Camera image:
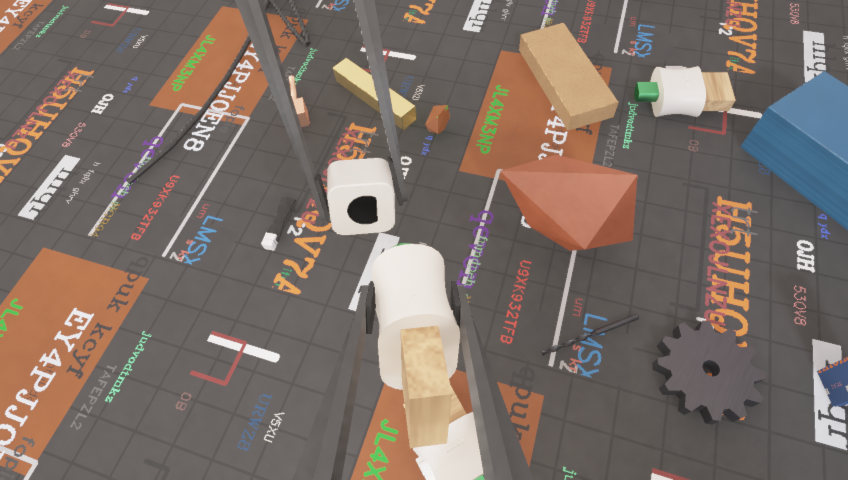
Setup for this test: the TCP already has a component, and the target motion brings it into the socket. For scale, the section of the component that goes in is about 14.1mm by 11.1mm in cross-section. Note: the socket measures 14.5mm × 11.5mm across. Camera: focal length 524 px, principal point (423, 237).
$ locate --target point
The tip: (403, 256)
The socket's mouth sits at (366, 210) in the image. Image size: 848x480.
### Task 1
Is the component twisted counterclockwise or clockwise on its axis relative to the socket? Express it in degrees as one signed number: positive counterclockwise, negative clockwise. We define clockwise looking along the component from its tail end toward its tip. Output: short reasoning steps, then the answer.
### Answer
Across its tip, its midline runs from (389, 257) to (418, 255)
Matched to the socket, that would run from (389, 257) to (418, 255)
So it's rolled about 0°
So: 0

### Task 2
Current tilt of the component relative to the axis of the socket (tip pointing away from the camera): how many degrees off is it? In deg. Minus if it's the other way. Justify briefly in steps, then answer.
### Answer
If it were straight, the component would be seen about 46° from end-on
It's seen about 46° from end-on
Its tail end leans 46 - 46 = 0°
So: 0

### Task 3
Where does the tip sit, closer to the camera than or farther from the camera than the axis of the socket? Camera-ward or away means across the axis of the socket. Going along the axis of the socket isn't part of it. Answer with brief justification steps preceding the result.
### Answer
Tip at (403, 256), socket at (366, 210)
Gap along the axis ≈ 22.9 mm
Pushed straight in, it lands at (397, 214)
Its miss has a component of 8.1 px farther from the camera
Scale that way ≈ 1.99 px/mm
Offset = 8.1 / 1.99 = 4.1 mm
So: farther

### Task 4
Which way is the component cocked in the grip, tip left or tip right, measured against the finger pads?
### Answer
left

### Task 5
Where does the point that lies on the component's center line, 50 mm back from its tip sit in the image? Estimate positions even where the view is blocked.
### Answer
(422, 379)

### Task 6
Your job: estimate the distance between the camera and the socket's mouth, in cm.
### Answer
20.0 cm

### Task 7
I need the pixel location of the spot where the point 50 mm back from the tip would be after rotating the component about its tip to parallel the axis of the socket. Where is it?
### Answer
(422, 379)

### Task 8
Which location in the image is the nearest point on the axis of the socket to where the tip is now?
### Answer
(370, 252)

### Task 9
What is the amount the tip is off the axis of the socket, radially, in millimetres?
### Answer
12.3 mm
